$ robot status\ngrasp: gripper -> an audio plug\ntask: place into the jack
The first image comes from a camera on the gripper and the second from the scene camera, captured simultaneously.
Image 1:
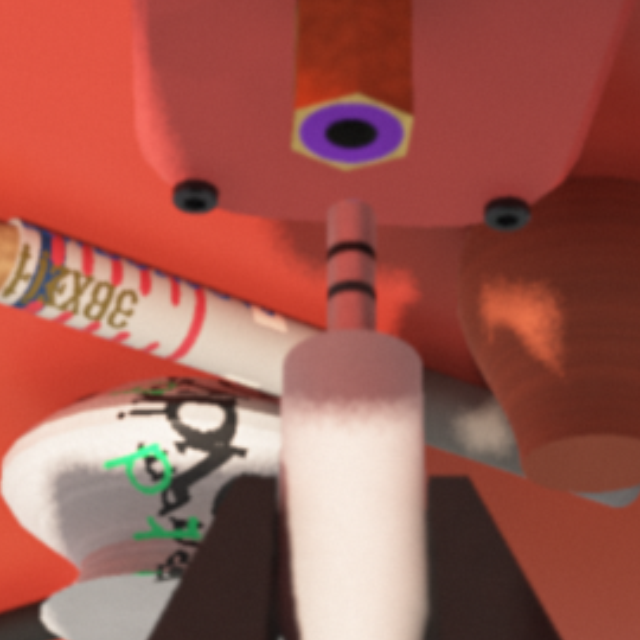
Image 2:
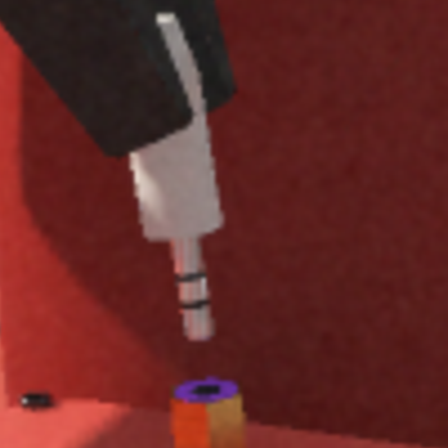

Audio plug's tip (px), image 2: [200, 337]
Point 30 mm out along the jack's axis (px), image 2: [190, 158]
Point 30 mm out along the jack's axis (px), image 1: [348, 500]
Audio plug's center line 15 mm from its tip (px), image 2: [181, 221]
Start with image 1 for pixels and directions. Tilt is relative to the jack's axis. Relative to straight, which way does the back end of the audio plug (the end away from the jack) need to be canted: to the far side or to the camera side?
Far side
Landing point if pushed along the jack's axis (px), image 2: [204, 390]
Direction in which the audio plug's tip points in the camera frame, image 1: [0.00, -0.84, 0.55]
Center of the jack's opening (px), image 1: [351, 133]
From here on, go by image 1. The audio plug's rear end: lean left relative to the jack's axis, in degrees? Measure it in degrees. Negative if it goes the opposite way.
-0.6
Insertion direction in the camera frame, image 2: [0.04, 0.92, 0.40]
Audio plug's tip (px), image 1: [351, 209]
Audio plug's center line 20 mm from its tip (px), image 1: [352, 442]
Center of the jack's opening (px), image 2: [206, 390]
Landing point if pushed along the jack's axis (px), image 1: [352, 131]
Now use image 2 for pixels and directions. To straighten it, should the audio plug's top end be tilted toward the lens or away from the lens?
Toward the lens, 3.2 degrees.
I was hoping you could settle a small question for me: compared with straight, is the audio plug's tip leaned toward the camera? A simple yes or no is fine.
Yes
